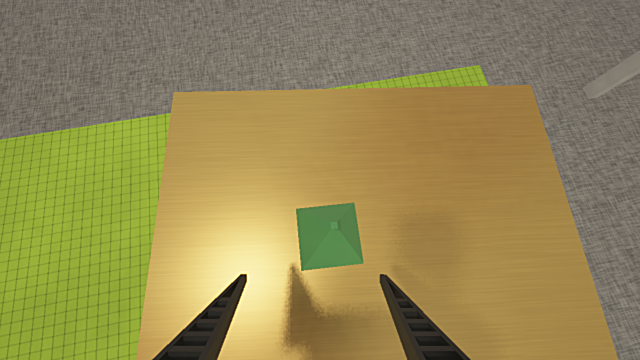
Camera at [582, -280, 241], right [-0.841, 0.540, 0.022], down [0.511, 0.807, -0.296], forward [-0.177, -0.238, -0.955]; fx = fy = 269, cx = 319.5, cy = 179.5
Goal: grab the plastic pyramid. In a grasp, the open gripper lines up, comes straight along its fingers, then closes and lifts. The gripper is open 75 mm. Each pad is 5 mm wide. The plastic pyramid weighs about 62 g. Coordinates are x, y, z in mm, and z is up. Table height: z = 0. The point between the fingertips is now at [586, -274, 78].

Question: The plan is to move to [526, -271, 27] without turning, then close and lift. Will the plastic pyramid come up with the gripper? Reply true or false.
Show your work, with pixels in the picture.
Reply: Open fingertips: [331, 233] and [426, 234]
Their height above the table: 27 mm
Way in: a finger hits the plastic pyramid at [328, 242].
Answer: false
